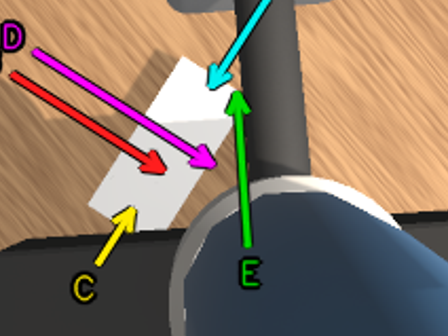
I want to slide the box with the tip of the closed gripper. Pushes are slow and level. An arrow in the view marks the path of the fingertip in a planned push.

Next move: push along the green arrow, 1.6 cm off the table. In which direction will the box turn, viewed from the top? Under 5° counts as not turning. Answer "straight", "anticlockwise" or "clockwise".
anticlockwise

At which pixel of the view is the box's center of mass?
(169, 151)

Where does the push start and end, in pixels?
From (247, 245) to (237, 94)
